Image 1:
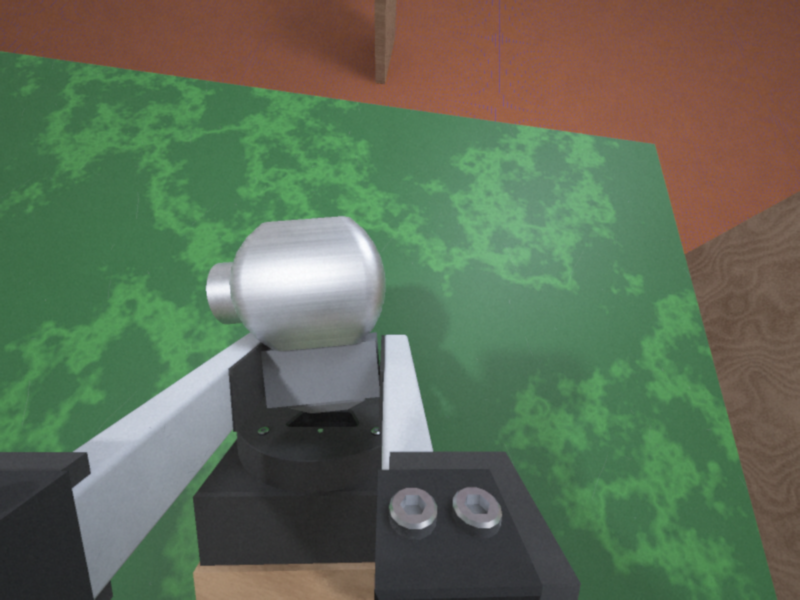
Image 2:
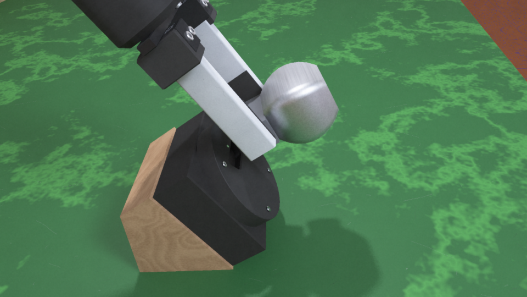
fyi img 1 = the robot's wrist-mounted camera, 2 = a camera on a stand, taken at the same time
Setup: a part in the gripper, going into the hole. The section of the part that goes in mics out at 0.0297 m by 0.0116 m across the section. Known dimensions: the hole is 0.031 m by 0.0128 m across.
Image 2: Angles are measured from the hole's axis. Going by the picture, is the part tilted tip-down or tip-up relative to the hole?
tip-up

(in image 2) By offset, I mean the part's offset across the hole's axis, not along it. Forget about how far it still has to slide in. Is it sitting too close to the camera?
Yes

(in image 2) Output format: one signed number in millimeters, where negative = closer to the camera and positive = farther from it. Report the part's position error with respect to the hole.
-13.0

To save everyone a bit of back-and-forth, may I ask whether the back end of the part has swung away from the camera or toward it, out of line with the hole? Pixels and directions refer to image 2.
Away

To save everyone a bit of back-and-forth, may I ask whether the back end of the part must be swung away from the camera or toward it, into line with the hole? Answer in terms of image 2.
Toward

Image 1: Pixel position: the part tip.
(330, 408)

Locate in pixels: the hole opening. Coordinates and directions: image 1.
(325, 417)

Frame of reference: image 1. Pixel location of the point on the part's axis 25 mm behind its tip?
(324, 346)

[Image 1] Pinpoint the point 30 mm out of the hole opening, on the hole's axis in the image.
(324, 356)

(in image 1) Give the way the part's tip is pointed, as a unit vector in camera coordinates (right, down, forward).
[0.09, 0.99, 0.05]

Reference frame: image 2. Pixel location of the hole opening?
(236, 155)

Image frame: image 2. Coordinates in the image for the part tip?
(236, 134)

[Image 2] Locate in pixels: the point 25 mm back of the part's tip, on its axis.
(267, 118)

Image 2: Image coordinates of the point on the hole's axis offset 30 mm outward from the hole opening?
(267, 135)

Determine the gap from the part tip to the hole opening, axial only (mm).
15.1 mm

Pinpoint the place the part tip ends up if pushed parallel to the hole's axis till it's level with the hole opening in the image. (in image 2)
(220, 144)

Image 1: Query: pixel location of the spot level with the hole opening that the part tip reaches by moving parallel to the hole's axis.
(331, 441)
